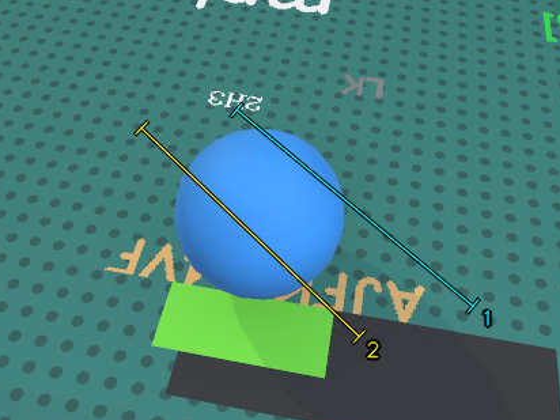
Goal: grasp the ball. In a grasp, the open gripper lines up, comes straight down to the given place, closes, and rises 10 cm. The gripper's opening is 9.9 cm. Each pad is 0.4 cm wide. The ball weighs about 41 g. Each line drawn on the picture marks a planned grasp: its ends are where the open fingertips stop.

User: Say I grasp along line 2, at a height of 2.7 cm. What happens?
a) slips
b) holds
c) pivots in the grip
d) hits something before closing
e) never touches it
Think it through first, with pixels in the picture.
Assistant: Open fingertips: (141, 128) and (359, 336)
Way in: clear.
The fingers overlap it by 2.3 cm from their tips.
Width at the pads: 4.8 cm
Once gripped, the pads press on it about 15° from head-on.
Weight: about 41 g
Center of mass: (259, 212), 0.8 cm horizontally from the middle of where it's gripped
The pads can hold that.
Answer: b
